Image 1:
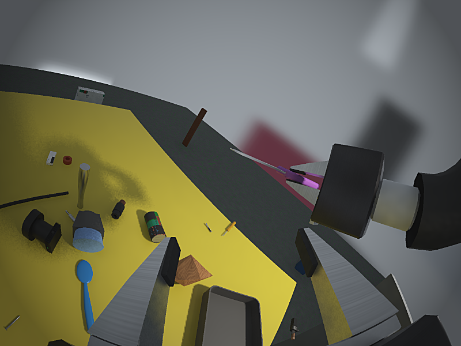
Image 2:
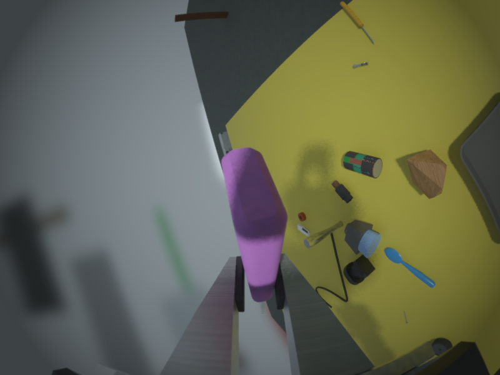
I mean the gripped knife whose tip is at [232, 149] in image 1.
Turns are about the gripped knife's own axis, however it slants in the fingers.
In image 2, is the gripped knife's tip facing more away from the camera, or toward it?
away

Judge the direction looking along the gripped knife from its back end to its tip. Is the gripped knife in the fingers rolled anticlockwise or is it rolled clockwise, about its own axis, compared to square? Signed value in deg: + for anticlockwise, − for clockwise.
10

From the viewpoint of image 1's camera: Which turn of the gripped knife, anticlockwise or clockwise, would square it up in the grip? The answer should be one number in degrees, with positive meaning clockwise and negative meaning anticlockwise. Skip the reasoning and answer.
-10
